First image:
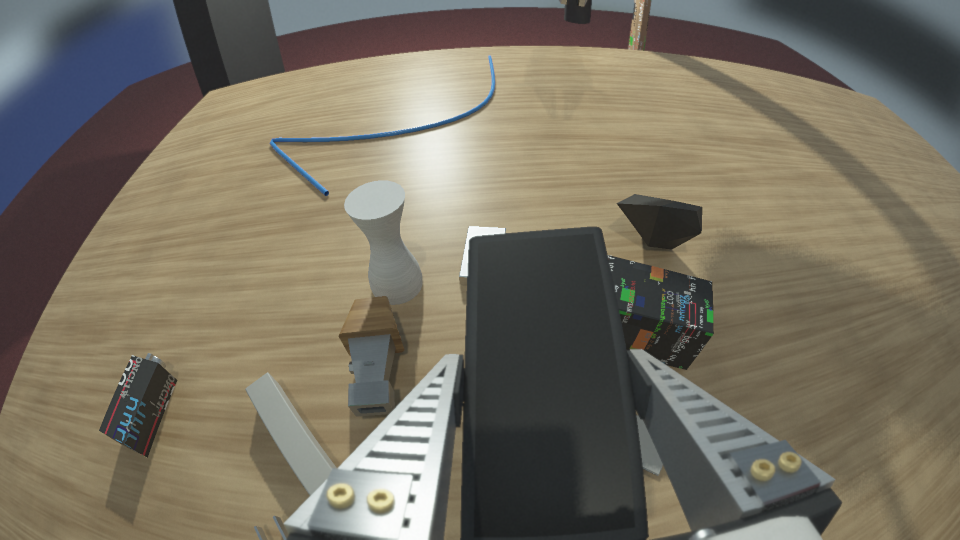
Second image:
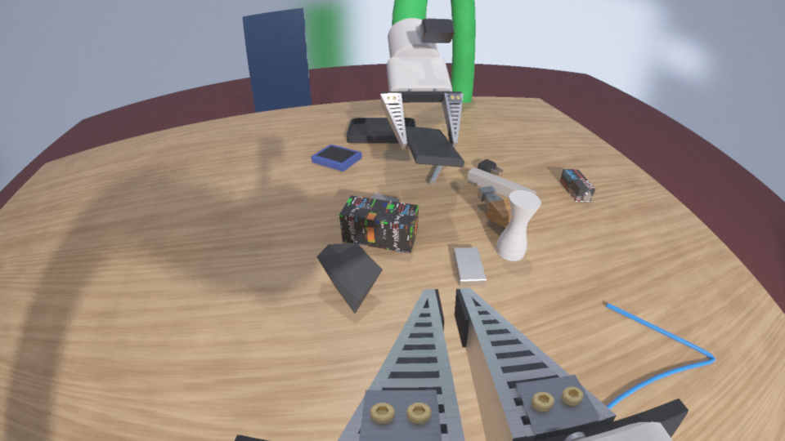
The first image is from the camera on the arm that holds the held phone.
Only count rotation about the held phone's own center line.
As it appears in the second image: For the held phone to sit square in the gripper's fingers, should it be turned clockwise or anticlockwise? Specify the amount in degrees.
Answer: anticlockwise, 7°
